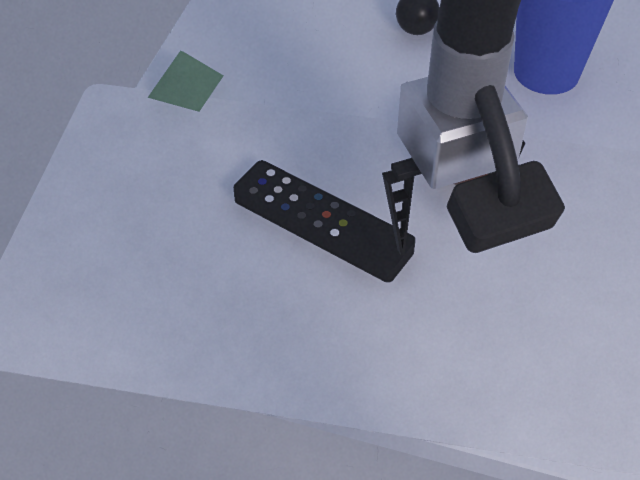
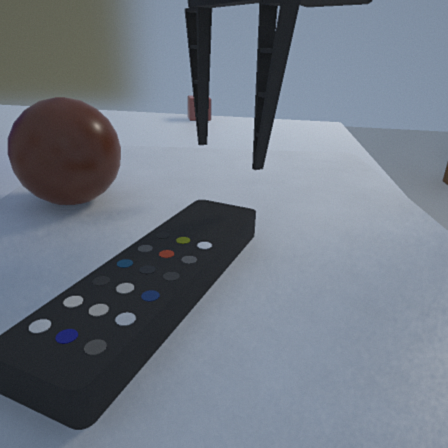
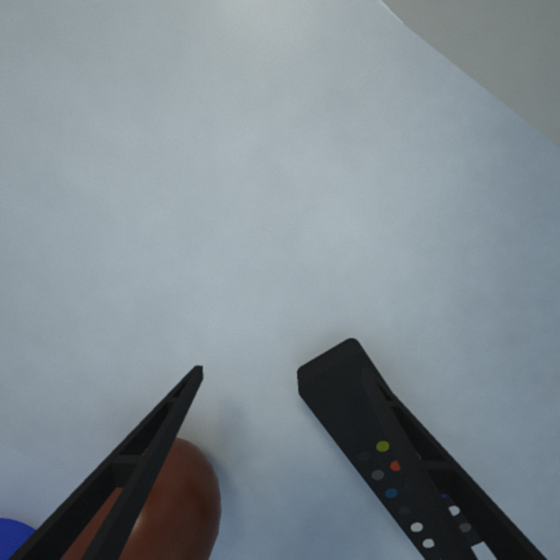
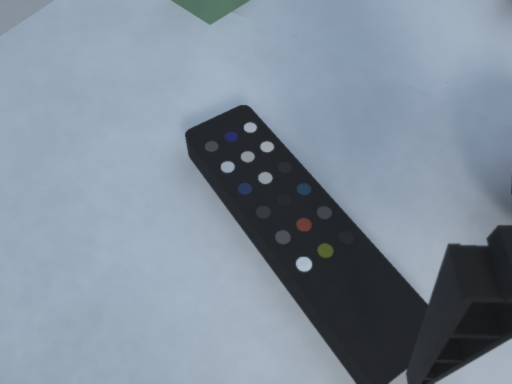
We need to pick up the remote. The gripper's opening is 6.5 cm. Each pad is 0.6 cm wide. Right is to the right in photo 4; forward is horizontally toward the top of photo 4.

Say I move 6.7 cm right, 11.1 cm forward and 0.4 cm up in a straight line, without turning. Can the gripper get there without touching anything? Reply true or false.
false
